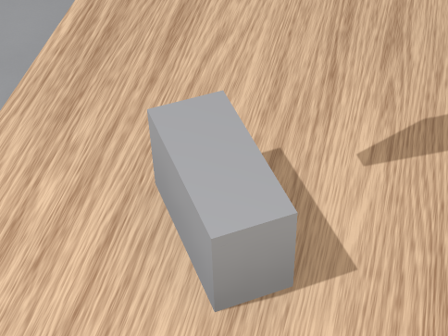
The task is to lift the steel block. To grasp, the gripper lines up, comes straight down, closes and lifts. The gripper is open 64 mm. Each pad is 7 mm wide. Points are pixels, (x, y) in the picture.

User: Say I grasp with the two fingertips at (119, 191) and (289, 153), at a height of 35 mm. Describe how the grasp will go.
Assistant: It's held firmly, and lifts cleanly.
